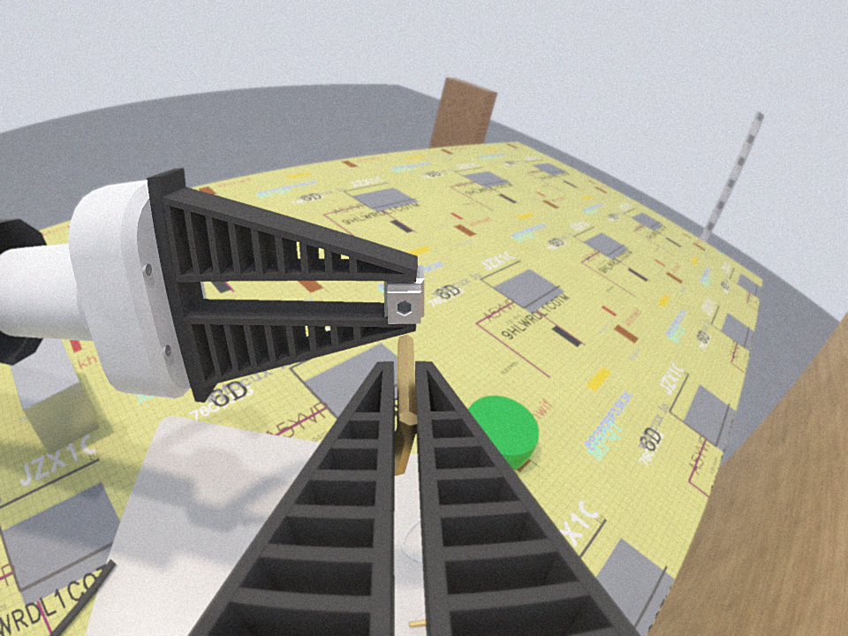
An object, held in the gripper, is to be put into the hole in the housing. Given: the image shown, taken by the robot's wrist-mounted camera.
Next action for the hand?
Roll the object 12° counterclockwise, as seen from its tail end. Then push it straight in.
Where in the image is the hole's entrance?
(404, 308)
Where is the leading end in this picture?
(405, 340)
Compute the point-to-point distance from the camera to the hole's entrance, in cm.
15.7 cm
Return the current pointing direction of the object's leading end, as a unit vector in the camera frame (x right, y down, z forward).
[-0.04, -0.45, 0.89]
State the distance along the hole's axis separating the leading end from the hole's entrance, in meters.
0.022
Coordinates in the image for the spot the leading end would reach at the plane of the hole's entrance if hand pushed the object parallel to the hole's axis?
(405, 309)
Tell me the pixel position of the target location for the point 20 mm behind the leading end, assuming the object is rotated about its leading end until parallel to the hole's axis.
(406, 377)
